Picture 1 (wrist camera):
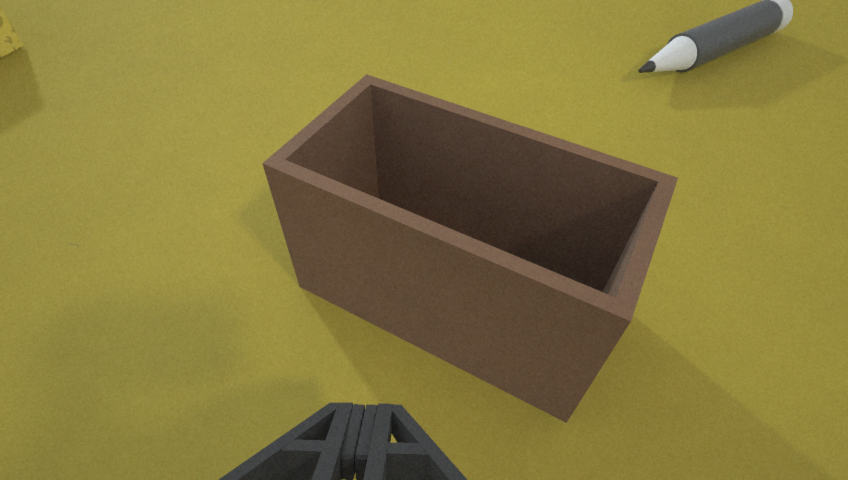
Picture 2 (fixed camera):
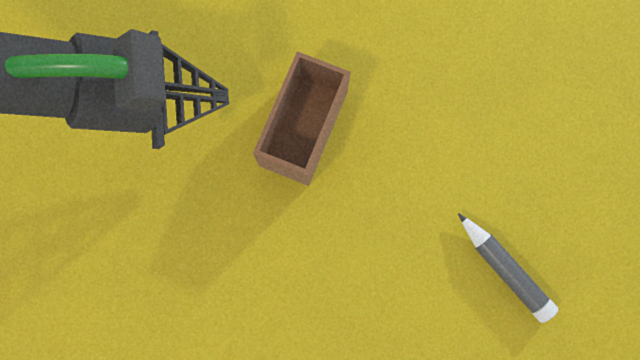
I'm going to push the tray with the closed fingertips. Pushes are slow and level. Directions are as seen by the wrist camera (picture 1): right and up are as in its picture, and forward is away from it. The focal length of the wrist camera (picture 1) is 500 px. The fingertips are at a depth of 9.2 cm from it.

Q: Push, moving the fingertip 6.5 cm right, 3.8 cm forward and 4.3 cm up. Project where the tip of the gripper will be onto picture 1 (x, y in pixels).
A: [634, 195]

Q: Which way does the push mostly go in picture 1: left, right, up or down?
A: right

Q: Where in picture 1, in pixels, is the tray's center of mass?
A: [460, 248]

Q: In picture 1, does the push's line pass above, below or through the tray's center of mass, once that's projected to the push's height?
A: Below it

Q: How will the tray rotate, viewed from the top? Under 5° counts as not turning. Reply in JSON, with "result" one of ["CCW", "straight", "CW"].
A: {"result": "CCW"}
